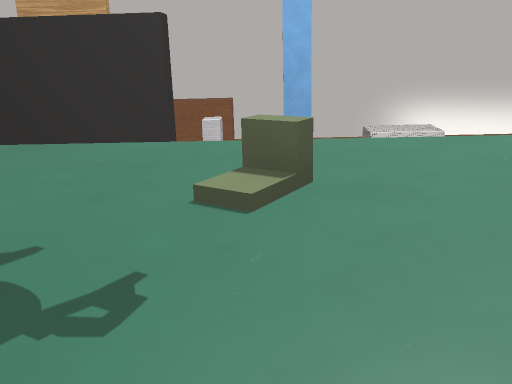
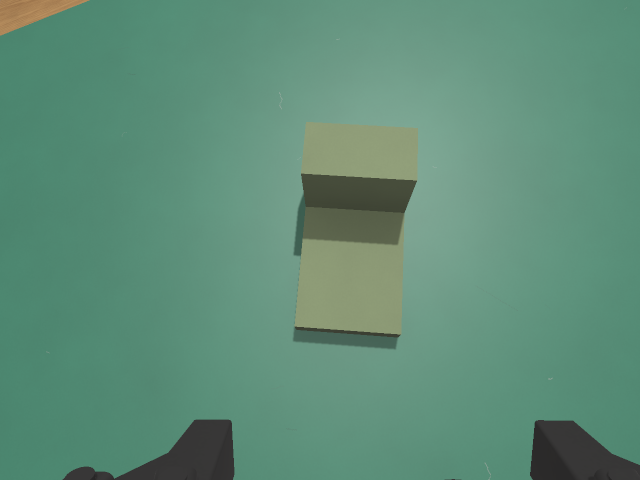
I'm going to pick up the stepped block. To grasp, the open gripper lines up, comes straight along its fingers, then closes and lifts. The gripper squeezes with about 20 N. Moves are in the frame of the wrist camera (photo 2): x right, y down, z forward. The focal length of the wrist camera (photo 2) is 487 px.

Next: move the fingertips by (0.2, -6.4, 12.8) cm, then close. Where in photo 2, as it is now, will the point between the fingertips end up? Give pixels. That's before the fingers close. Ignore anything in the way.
(352, 193)

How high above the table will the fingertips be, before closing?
3.3 cm

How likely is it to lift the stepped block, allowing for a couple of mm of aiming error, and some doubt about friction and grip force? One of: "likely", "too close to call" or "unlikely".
likely
